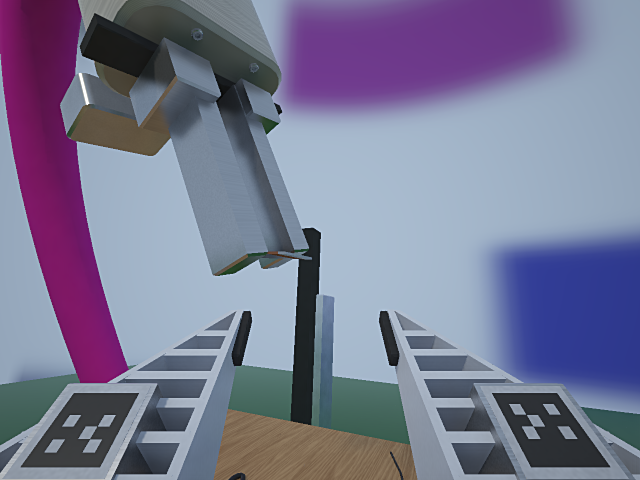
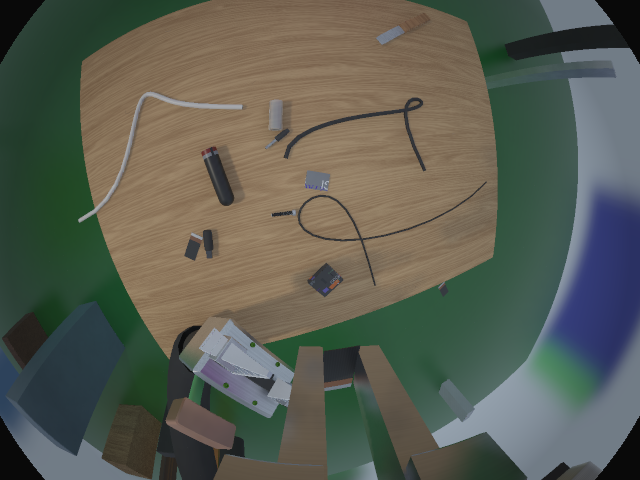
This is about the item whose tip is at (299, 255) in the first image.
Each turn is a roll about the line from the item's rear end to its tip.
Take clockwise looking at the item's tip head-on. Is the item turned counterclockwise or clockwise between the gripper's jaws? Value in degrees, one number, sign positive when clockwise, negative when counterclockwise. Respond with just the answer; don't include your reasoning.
11

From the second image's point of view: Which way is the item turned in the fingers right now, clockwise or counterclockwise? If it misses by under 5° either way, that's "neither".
counterclockwise

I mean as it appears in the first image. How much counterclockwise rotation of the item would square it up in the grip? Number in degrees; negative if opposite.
11

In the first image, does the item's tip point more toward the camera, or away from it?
toward

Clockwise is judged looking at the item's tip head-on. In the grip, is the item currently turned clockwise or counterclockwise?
clockwise
